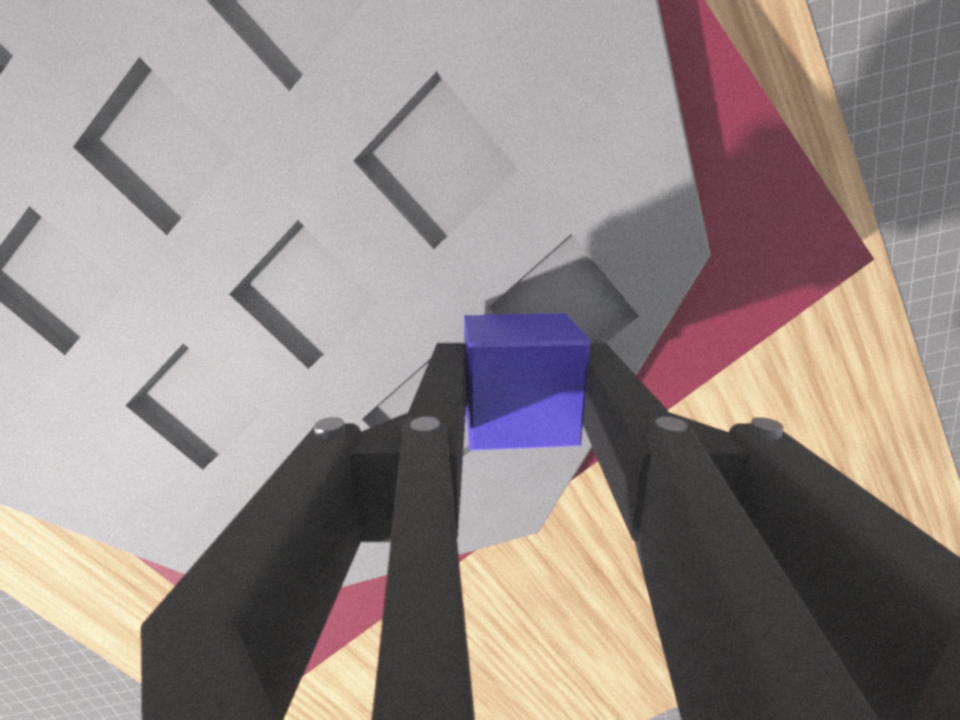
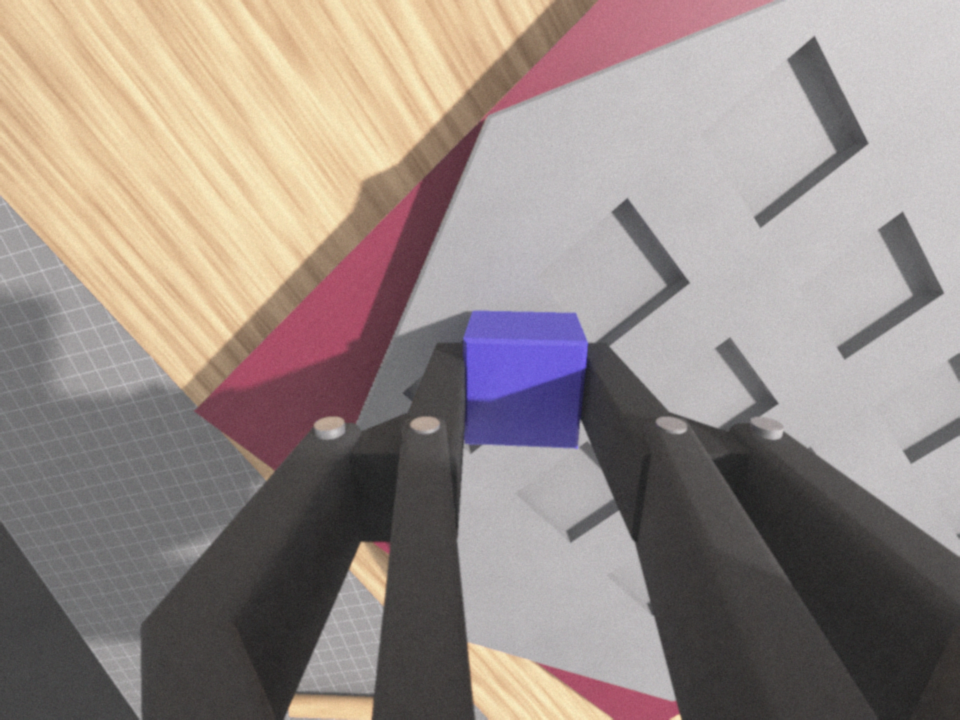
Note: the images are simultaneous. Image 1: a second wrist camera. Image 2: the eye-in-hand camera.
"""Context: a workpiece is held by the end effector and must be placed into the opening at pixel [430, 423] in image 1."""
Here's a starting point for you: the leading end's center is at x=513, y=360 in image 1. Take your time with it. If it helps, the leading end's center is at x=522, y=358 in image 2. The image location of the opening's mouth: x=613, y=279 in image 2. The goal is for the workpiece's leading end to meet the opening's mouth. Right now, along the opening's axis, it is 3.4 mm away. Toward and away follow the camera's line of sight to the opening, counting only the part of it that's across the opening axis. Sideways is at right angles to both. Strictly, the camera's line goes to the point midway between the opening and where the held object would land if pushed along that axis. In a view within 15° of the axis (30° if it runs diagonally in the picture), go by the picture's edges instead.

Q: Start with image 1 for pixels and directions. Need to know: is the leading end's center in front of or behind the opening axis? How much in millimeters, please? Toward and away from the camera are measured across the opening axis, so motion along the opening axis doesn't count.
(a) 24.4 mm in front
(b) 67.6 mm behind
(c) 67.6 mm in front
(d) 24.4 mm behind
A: a

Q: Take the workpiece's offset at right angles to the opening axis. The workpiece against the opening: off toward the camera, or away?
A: toward the camera

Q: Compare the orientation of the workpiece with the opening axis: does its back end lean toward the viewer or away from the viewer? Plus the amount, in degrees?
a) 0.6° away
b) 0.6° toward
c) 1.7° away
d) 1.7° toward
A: c

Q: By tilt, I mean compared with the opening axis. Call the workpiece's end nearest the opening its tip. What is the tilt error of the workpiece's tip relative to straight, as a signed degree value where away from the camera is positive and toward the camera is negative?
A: -1.7°

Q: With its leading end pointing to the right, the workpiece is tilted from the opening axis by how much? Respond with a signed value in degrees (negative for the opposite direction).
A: -6.4

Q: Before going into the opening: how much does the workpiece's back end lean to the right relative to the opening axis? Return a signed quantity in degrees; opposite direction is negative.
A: 6.4

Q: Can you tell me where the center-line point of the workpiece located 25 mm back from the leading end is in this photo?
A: x=528, y=398

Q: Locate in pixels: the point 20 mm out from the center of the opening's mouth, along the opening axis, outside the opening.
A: x=421, y=456

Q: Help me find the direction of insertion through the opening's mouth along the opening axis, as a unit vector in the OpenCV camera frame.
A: [0.03, -0.31, 0.95]

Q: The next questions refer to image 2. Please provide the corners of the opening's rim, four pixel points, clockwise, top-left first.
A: x=536, y=276, x=627, y=197, x=690, y=283, x=601, y=352

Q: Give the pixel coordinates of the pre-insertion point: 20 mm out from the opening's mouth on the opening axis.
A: x=638, y=301

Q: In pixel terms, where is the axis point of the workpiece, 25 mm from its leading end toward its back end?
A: x=522, y=396

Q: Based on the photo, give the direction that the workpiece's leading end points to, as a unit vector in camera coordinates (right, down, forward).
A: [0.08, -0.36, 0.93]

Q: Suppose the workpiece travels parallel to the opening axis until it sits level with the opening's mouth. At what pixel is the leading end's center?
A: x=520, y=353

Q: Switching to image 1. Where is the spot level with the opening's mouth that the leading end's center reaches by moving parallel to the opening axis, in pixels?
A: x=512, y=357

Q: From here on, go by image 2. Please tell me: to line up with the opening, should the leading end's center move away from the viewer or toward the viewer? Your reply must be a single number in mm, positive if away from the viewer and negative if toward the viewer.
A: -4.6
